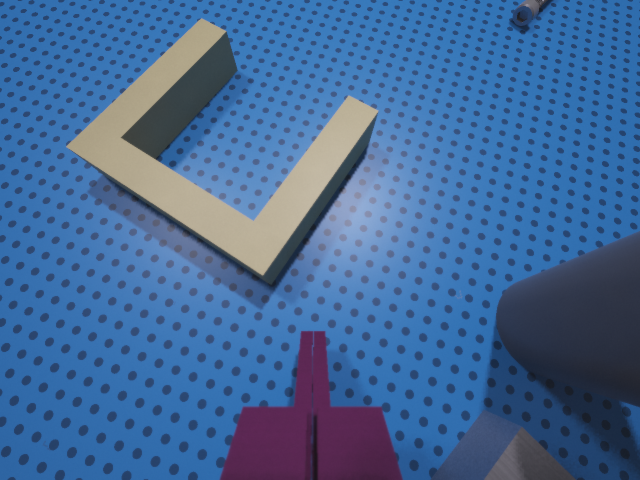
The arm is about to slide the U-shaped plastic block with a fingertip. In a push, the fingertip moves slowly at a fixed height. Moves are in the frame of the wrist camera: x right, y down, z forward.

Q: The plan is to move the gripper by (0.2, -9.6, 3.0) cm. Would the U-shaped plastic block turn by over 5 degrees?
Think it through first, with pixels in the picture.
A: The push goes from (312, 356) to (318, 138).
In the picture, it goes mostly up.
The center of mass is at (220, 160).
The push's line passes right of the center of mass.
Pushing up, right of the center of mass, turns it counterclockwise.
Answer: Yes
